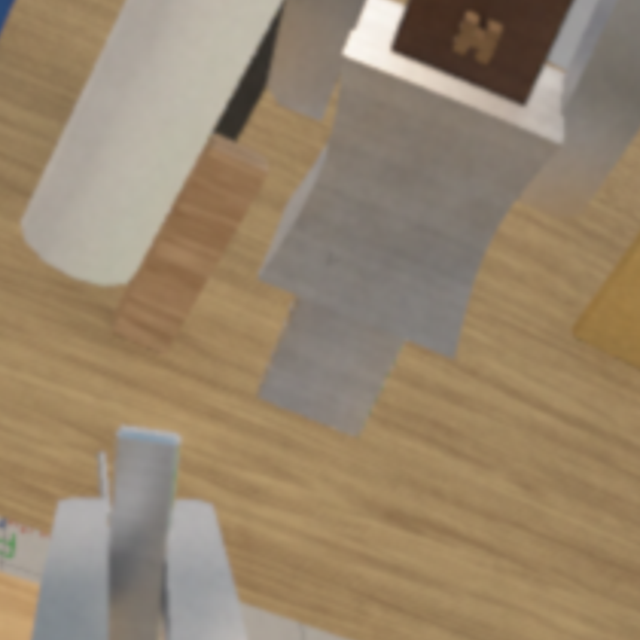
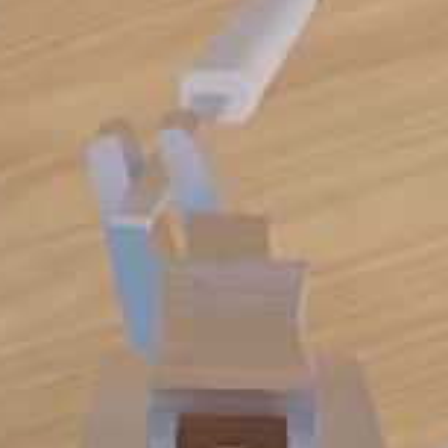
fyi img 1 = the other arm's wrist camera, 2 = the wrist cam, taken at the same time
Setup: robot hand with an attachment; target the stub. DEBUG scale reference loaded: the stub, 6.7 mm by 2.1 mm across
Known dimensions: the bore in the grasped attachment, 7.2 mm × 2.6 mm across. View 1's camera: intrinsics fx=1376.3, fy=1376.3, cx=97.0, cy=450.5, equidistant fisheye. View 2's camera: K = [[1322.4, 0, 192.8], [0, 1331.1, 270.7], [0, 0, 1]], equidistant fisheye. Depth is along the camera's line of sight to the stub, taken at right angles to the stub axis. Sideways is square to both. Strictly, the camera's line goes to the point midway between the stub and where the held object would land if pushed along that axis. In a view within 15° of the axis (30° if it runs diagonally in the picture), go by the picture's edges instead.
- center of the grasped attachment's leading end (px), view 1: (312, 400)
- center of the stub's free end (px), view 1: (148, 431)
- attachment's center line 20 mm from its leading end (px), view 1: (382, 243)
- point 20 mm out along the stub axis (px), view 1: (163, 248)
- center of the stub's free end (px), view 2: (126, 224)
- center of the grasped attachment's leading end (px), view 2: (227, 231)
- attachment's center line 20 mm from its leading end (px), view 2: (228, 327)
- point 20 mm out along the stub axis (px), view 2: (82, 287)
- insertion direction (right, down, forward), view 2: [0.24, -0.44, 0.86]
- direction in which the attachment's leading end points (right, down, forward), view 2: [0.01, -0.61, 0.79]
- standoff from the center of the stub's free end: 4.9 mm
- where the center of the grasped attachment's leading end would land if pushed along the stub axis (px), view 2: (234, 217)
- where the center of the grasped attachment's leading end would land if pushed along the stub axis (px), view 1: (305, 443)
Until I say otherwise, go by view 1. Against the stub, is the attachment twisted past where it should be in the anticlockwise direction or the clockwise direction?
clockwise
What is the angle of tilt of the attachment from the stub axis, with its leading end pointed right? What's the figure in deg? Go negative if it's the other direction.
-12
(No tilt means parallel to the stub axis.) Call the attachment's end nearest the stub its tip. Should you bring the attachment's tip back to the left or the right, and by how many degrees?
The right, 12°
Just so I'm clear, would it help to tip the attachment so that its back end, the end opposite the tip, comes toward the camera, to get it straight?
No
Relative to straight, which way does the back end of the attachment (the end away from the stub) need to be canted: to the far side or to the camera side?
Far side
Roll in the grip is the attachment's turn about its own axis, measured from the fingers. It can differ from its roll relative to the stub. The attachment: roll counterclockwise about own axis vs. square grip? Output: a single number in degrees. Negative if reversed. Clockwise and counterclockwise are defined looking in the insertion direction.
0
